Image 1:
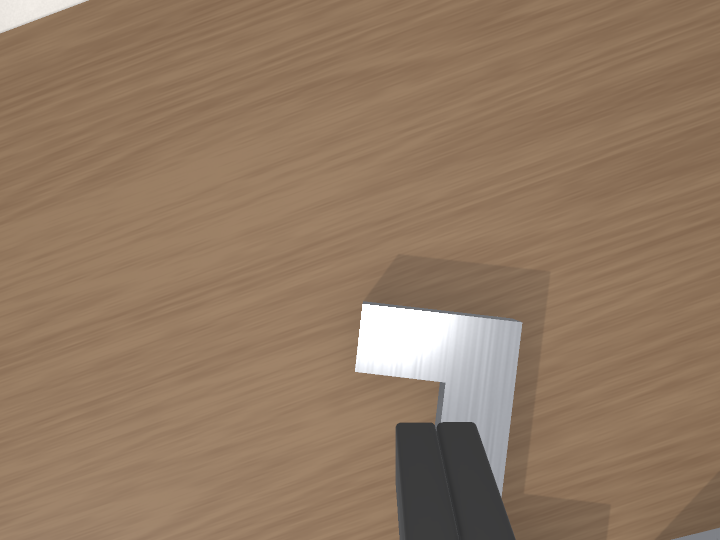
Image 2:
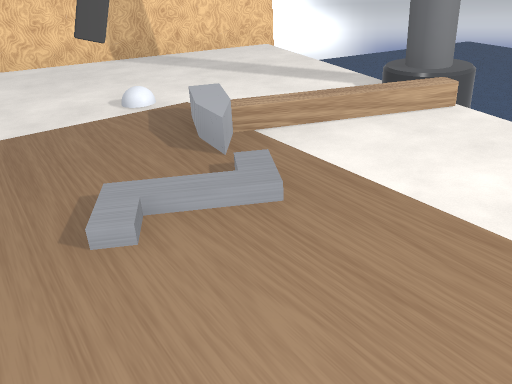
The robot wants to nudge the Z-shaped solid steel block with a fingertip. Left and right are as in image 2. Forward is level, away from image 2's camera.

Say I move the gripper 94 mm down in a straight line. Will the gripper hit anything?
Yes.
